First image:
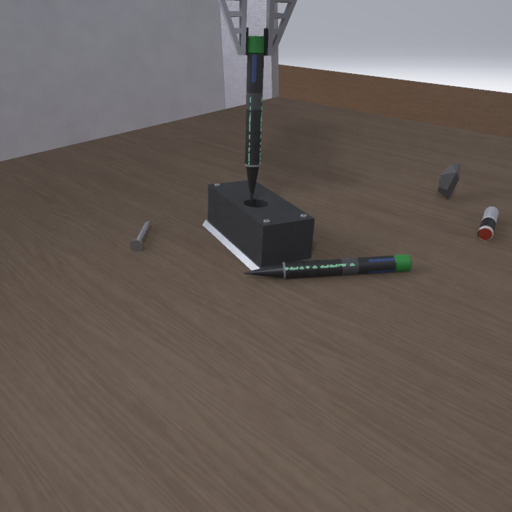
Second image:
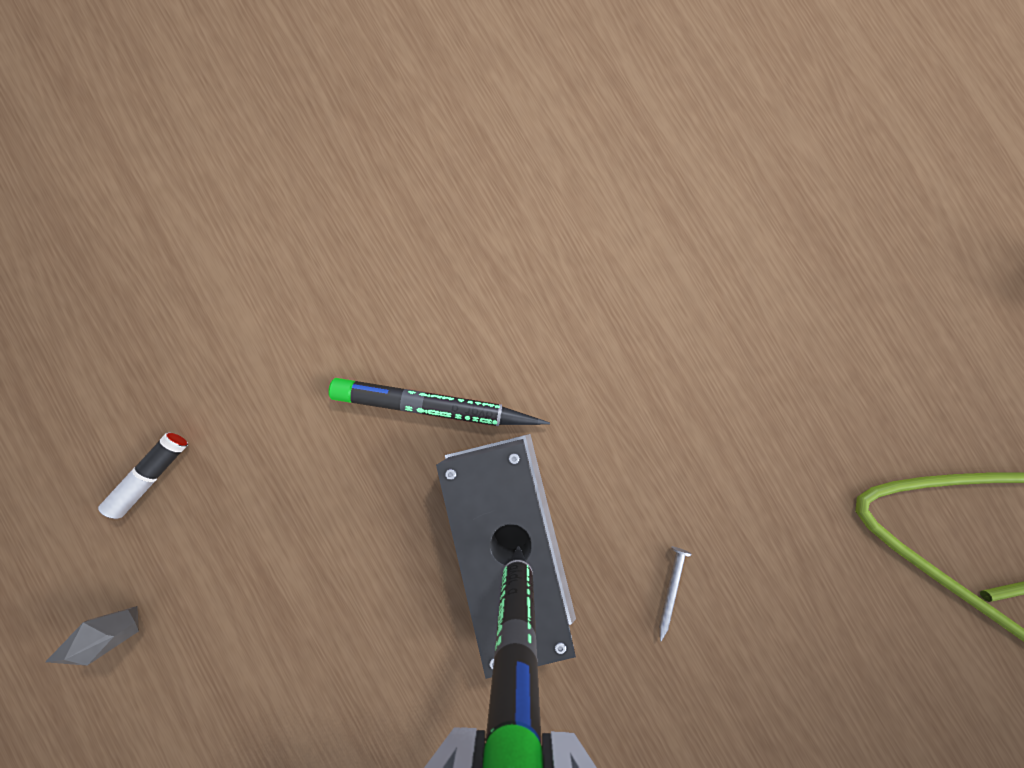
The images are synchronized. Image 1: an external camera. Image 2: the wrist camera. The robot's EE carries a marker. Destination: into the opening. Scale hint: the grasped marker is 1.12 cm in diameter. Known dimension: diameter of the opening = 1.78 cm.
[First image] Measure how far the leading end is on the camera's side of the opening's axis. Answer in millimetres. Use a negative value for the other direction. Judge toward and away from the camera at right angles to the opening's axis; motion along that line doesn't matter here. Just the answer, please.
0.5

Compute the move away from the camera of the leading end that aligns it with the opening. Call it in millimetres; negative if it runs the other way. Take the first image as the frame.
0.5

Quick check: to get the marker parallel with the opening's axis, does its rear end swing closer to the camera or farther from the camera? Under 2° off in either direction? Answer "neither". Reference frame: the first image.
closer

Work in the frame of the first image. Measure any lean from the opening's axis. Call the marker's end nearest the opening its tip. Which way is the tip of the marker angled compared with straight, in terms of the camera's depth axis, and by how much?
Toward the camera, 4°

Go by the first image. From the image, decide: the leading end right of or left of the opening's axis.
left

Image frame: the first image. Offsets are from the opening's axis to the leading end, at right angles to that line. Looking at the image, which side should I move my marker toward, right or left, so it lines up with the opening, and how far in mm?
Right, 3.3 mm

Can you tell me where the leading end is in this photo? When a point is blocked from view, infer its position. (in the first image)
(251, 200)

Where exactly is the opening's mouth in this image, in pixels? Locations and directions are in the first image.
(256, 203)

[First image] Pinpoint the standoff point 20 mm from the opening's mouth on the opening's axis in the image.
(257, 176)

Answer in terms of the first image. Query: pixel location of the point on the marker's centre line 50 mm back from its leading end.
(253, 130)

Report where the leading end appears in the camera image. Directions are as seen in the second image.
(518, 547)

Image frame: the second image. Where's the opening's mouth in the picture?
(510, 545)

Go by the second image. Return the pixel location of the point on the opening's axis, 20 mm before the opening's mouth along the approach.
(509, 561)

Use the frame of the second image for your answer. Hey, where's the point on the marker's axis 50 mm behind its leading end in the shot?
(516, 610)

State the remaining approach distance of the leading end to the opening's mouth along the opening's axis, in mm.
1.8 mm

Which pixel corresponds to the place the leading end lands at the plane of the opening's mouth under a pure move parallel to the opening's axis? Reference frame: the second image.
(518, 546)

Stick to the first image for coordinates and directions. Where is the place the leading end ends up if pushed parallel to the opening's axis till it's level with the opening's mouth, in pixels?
(251, 203)

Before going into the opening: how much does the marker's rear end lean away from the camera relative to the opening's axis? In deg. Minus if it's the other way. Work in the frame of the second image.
4
